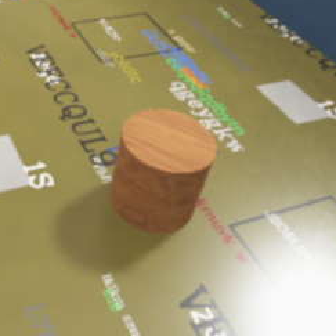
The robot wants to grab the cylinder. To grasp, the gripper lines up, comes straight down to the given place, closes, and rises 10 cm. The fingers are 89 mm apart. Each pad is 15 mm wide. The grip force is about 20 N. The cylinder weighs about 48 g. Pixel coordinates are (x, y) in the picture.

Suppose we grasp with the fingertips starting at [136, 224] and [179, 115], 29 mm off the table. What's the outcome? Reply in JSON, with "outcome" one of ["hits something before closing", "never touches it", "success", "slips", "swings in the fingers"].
{"outcome": "success"}
